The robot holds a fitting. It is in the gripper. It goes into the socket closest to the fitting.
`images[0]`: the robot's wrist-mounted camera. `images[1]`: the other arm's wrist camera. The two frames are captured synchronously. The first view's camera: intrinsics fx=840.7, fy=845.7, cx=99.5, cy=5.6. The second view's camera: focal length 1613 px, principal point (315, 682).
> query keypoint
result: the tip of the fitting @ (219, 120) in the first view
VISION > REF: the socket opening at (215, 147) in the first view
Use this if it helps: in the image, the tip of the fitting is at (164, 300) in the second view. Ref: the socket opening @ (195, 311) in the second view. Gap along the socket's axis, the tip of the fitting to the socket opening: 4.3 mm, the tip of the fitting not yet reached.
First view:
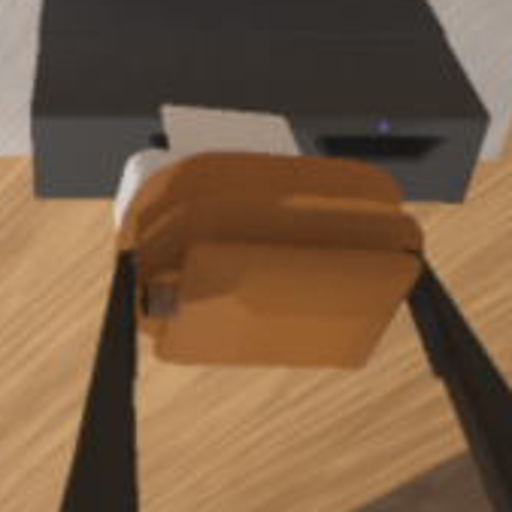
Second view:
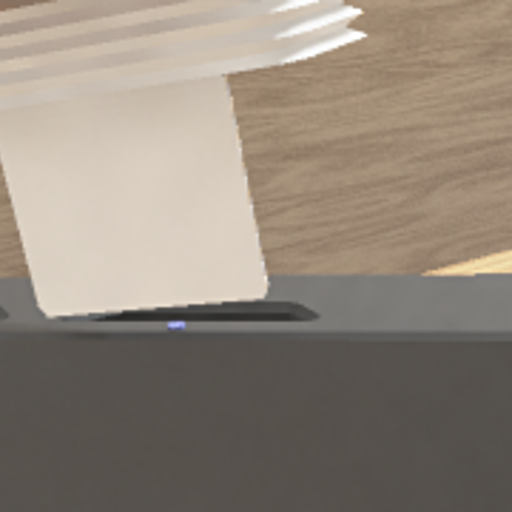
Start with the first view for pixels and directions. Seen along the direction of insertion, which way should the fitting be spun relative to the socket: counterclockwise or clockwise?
It should be spun counterclockwise.
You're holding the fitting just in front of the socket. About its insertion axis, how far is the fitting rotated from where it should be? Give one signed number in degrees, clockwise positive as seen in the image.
+12°
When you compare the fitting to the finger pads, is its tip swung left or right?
Left
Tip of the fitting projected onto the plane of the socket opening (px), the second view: (168, 339)
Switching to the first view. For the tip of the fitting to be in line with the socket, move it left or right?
Left
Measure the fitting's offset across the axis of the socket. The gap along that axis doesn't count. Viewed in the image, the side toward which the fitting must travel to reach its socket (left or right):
Left
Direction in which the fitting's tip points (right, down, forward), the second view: [0.18, 0.89, 0.42]
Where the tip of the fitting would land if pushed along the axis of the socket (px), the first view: (217, 108)
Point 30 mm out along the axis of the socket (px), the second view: (168, 35)
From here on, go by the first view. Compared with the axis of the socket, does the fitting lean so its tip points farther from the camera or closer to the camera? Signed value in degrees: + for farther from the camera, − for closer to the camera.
-1
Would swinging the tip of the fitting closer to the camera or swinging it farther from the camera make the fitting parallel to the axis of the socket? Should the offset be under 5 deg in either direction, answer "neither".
neither
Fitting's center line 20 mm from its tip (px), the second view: (120, 109)
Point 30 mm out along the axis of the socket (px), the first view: (230, 249)
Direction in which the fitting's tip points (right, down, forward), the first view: [-0.11, -0.54, 0.83]
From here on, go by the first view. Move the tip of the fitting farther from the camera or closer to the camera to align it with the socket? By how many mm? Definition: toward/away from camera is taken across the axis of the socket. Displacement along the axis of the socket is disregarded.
12 mm farther
